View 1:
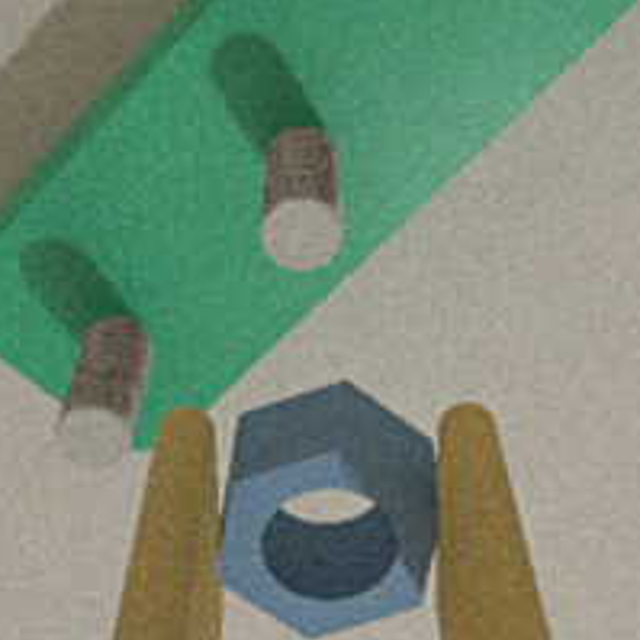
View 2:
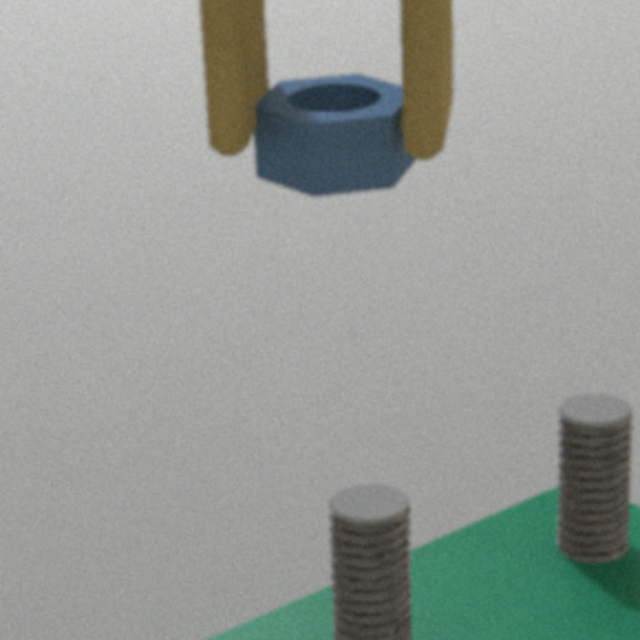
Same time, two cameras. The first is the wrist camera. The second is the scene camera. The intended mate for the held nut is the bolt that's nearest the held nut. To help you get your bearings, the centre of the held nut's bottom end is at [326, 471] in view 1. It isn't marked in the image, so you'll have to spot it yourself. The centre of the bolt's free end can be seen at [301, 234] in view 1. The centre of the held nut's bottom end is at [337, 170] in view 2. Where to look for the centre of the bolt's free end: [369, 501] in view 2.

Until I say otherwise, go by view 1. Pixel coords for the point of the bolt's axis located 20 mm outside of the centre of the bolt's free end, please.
[298, 330]
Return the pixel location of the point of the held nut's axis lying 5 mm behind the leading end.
[327, 513]
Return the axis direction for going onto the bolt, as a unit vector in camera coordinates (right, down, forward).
[0.01, -0.34, 0.94]
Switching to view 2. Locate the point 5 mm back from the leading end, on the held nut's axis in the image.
[335, 127]
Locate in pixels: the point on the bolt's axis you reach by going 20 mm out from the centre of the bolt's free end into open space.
[365, 349]
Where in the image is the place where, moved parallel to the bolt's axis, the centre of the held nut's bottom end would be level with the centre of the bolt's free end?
[347, 504]
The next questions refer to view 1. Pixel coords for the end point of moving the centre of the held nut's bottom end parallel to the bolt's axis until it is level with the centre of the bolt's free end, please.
[322, 226]
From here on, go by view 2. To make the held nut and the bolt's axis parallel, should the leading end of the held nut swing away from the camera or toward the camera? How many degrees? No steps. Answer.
toward, 0.2°
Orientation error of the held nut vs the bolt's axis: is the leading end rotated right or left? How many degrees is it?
right, 1.0°
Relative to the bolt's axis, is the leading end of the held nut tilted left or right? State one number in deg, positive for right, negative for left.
+1.0
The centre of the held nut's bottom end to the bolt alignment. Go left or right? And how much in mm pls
right, 2.7 mm
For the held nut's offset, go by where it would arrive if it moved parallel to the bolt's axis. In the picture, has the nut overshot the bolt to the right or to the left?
It has overshot to the left.
